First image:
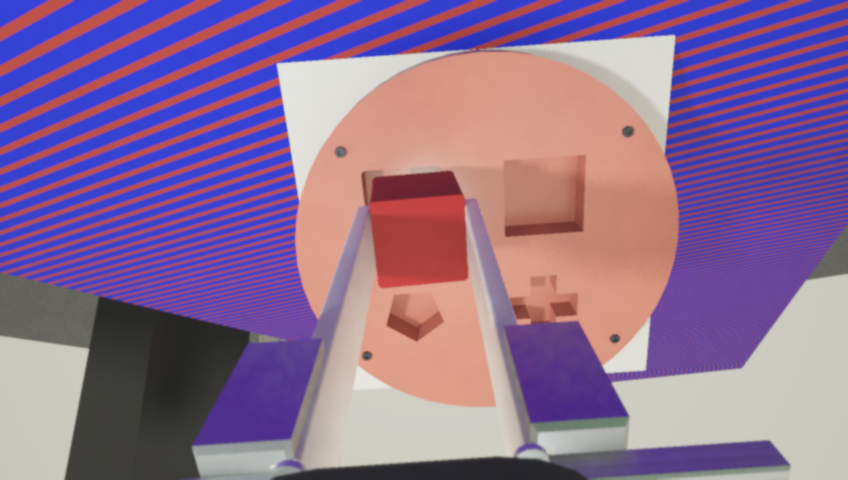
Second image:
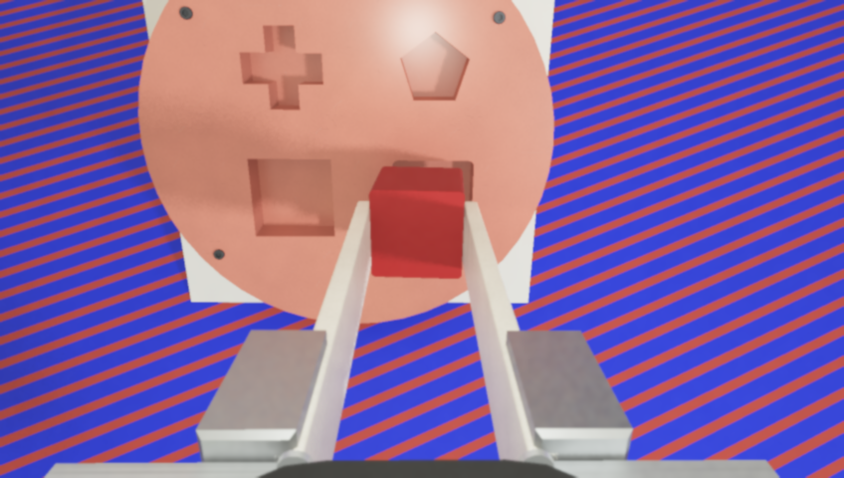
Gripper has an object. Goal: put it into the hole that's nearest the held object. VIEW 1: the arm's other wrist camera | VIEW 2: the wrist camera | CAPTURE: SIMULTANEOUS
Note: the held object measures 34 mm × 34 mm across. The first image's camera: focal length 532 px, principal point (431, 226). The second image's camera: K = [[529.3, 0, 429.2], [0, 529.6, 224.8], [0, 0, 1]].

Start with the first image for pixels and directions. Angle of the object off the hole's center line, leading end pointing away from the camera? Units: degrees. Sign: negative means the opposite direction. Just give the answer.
1

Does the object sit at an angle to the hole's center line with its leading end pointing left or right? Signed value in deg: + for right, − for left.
-3

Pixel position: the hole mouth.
(404, 206)

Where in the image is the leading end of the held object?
(416, 212)

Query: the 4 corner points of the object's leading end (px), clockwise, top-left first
(371, 177), (453, 170), (457, 245), (380, 252)

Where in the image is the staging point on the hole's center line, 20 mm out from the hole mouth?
(403, 222)

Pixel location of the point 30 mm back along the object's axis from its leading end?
(419, 238)

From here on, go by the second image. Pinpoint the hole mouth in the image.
(432, 199)

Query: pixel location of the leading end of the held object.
(421, 206)

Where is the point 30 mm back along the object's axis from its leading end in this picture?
(417, 231)

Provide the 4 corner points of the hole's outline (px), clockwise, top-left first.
(392, 160), (474, 161), (470, 236), (393, 236)

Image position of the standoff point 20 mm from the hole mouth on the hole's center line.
(434, 214)

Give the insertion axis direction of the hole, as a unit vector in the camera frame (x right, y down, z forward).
[-0.02, -0.35, 0.94]

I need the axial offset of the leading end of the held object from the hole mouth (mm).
8.7 mm

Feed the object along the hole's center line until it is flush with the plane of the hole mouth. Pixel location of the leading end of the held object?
(421, 199)

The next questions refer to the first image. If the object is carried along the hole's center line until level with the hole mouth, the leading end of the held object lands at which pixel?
(416, 205)
